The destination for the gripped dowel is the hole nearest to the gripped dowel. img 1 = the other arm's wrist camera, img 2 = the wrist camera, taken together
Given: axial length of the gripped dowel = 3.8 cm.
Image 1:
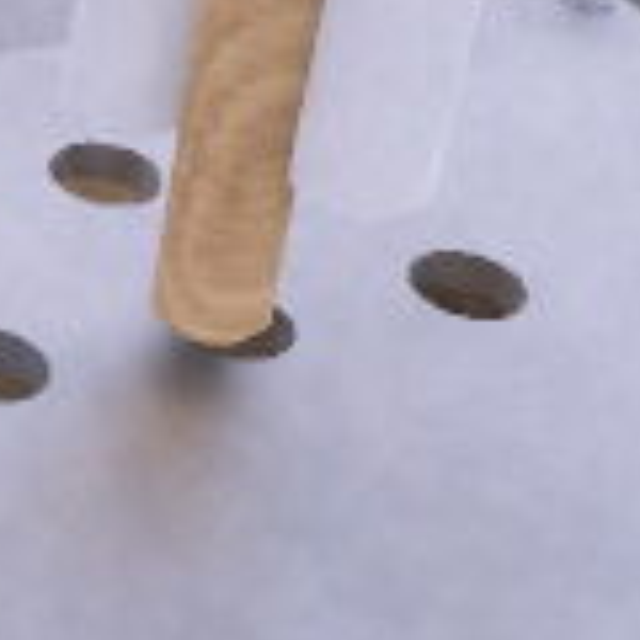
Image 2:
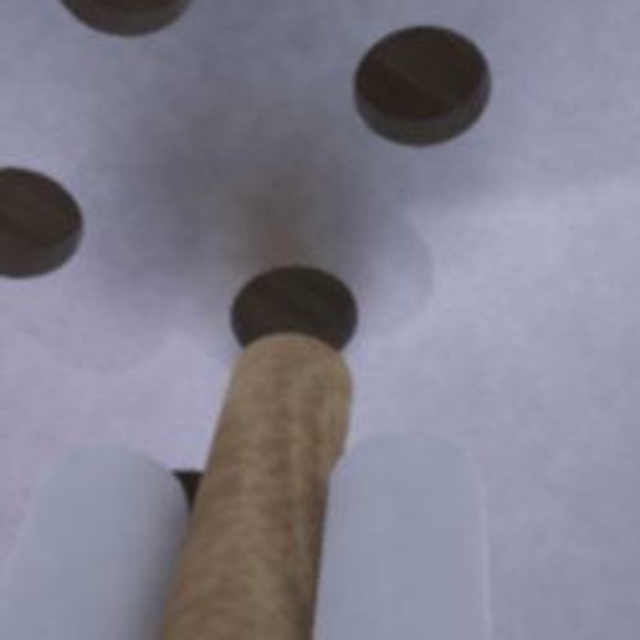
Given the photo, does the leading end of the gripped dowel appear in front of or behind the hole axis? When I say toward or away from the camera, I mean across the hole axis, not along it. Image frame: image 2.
behind
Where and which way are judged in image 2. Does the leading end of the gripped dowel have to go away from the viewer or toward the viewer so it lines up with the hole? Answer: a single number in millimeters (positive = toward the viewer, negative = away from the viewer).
4.7
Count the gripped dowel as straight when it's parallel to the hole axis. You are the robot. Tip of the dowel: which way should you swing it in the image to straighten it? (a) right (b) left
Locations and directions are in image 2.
b
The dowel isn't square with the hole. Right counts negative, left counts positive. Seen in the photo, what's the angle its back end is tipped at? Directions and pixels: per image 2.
8°
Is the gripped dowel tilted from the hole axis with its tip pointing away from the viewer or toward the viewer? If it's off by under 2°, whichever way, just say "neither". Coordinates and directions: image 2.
away
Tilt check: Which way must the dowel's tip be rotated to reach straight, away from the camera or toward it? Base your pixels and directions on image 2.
The tip must be rotated 4° toward the camera.
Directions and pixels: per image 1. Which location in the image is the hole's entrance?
[234, 323]
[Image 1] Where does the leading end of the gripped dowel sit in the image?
[208, 322]
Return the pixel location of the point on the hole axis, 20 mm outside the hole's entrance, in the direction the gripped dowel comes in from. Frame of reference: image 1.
[286, 139]
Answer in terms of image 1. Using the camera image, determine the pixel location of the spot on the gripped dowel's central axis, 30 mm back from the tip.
[262, 11]
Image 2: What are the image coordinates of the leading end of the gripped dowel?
[294, 375]
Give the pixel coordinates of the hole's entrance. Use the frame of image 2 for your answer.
[294, 317]
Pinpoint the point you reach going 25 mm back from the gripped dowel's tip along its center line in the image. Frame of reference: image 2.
[248, 591]
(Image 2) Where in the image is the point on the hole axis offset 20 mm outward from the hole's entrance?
[294, 487]
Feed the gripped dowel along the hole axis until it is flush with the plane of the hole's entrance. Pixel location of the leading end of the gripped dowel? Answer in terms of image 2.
[294, 359]
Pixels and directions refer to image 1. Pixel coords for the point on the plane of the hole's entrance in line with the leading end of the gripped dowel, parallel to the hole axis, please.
[203, 342]
